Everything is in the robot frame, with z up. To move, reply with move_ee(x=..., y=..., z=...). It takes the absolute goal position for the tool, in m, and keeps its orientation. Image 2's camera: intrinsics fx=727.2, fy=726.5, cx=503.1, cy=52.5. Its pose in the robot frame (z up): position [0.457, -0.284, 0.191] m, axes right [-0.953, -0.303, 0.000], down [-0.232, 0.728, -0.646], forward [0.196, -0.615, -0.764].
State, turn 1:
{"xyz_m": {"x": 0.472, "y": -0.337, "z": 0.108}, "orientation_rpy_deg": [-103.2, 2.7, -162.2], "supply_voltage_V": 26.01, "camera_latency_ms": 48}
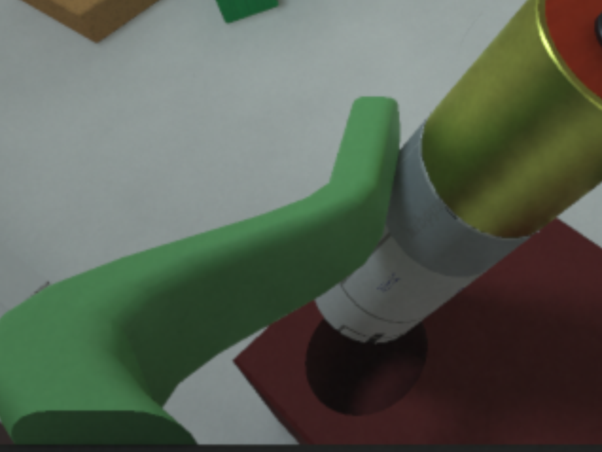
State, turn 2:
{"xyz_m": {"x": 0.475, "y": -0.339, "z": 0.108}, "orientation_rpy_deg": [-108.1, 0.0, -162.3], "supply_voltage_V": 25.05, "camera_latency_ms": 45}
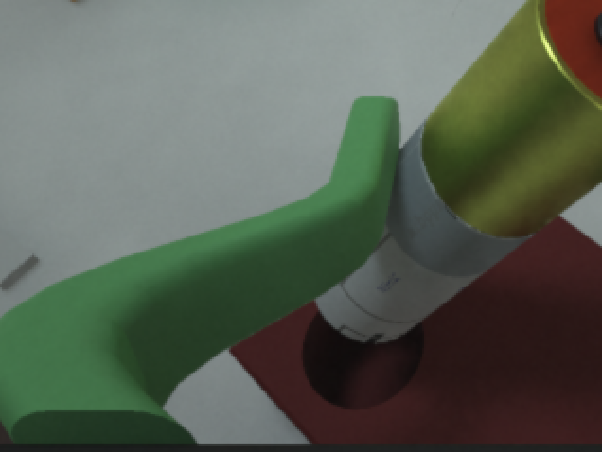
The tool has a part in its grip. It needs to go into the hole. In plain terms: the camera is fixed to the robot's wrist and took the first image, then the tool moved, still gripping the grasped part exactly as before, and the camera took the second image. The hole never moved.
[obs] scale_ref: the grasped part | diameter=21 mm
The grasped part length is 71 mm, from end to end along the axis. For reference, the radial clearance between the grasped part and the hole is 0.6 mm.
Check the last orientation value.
[-108.1, 0.0, -162.3]
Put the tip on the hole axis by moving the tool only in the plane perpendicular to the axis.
move_ee(x=0.476, y=-0.333, z=0.108)
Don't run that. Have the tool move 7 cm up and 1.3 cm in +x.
move_ee(x=0.488, y=-0.339, z=0.178)
